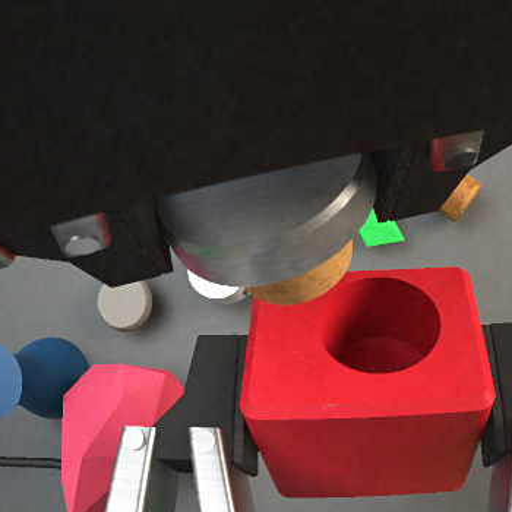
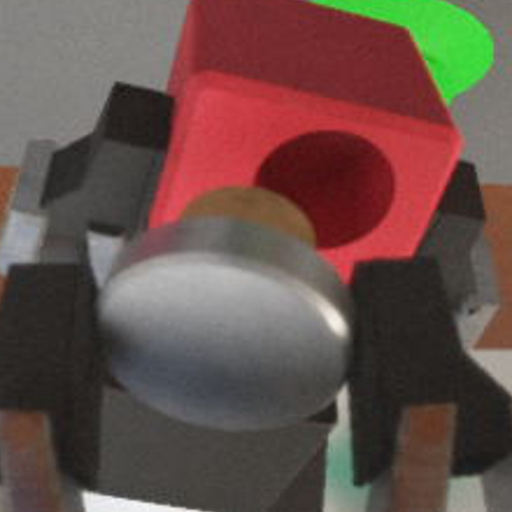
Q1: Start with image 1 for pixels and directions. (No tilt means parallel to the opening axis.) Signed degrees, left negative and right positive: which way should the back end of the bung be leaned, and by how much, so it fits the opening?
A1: +9.1°
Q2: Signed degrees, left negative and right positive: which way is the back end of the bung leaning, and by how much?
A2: -9.1°
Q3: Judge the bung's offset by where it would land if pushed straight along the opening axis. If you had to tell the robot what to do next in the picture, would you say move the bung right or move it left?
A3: I'd say move it right.
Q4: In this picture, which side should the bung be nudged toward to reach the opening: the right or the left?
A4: It should be nudged toward the right.
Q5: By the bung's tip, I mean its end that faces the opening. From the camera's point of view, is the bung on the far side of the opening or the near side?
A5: The far side
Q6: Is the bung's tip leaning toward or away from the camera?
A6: It's leaning away from the camera.
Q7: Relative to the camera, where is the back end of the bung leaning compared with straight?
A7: Toward the camera
